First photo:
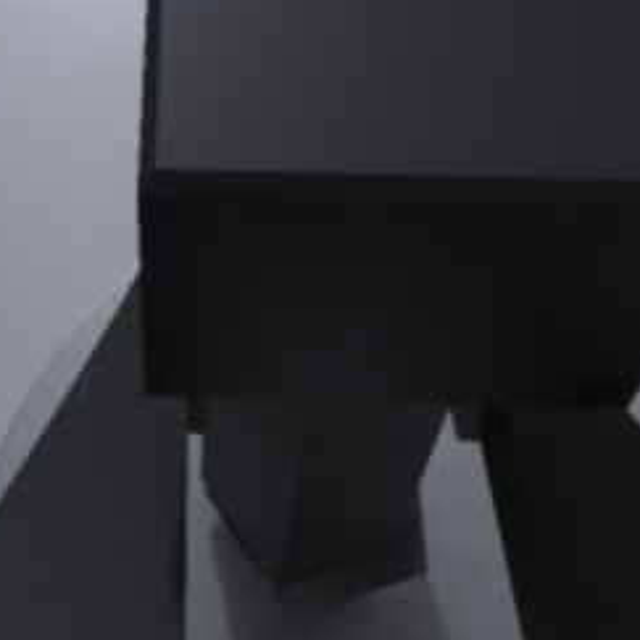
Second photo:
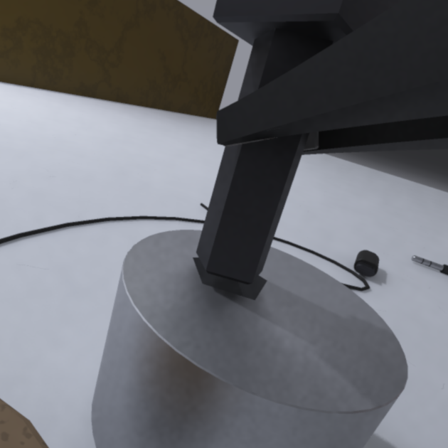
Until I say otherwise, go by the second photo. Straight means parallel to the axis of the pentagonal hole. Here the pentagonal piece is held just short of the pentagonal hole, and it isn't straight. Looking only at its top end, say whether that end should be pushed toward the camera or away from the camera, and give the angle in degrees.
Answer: Toward the camera, 5°
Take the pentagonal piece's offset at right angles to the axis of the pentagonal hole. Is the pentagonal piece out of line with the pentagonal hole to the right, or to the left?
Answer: left
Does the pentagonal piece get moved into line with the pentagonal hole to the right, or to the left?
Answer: right
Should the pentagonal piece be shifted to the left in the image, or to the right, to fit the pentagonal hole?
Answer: It should be shifted to the right.
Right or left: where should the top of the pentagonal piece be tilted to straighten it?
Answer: right
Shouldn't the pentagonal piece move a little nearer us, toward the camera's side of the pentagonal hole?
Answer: No
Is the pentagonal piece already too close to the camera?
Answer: Yes
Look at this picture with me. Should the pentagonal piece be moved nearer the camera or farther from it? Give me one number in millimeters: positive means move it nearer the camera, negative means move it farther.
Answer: -2 mm
